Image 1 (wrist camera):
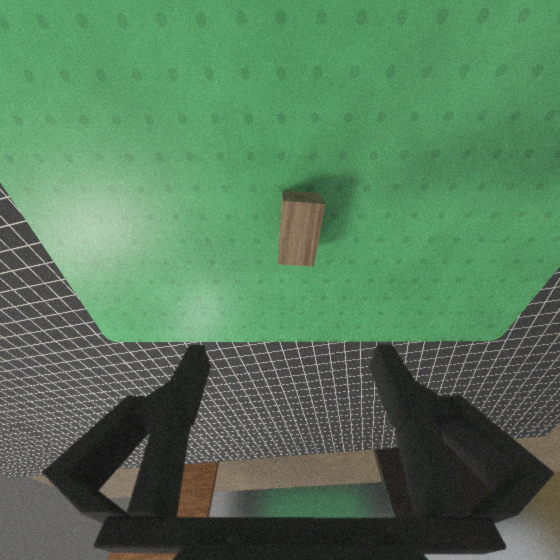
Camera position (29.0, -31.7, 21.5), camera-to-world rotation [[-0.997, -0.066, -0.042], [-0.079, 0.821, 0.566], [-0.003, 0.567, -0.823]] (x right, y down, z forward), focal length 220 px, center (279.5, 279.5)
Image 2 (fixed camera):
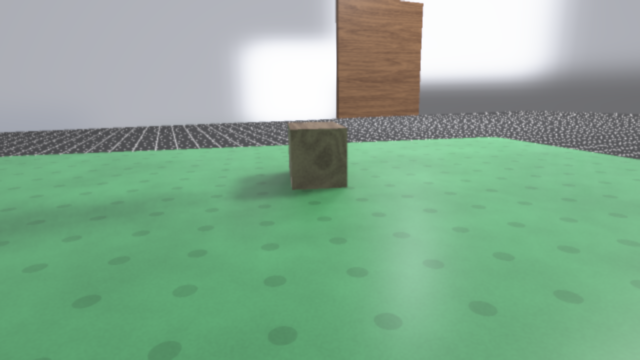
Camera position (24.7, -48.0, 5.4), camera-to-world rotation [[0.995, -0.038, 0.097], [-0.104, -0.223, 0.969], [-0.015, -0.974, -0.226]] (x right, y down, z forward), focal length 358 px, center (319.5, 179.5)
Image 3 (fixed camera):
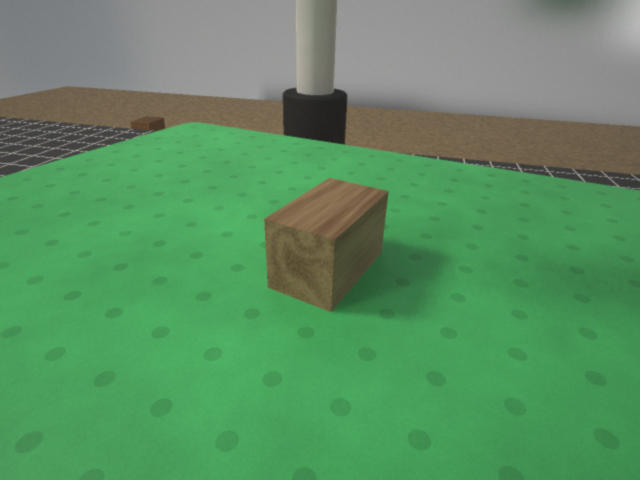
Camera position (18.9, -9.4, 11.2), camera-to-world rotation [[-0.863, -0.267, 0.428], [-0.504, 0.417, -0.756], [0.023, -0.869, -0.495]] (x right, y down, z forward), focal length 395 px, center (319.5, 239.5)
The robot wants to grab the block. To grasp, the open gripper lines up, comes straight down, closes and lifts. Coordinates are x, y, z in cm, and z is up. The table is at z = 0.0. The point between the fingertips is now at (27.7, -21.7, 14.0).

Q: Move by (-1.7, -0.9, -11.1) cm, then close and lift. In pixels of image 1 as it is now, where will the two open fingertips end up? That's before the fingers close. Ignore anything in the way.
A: (257, 250) and (352, 249)

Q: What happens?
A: It's held firmly, and lifts cleanly.
